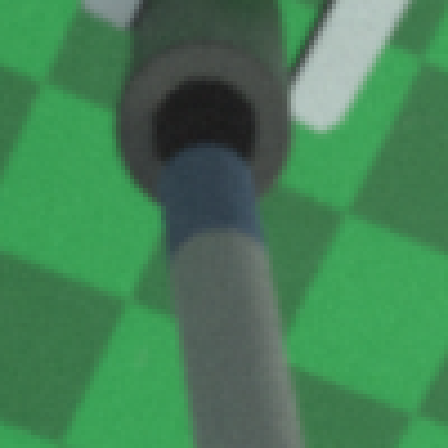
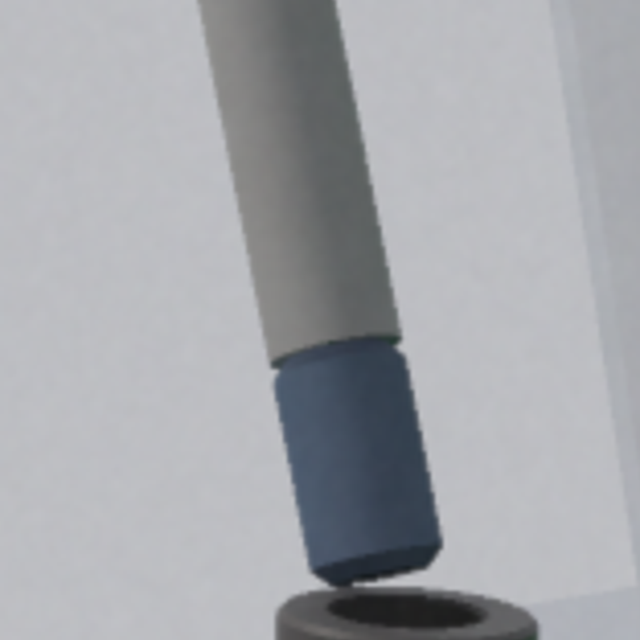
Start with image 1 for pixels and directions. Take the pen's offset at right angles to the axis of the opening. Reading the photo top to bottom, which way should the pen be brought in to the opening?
Toward the top
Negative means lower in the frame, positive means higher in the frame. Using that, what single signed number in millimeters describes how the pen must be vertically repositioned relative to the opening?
+3.9 mm
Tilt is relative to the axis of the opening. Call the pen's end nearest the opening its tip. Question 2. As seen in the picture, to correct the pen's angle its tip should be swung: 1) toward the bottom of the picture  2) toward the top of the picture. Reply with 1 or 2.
1
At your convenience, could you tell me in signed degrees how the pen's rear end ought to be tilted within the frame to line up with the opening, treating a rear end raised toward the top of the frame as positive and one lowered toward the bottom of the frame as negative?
+21°
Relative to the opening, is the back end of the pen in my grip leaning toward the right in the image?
Yes
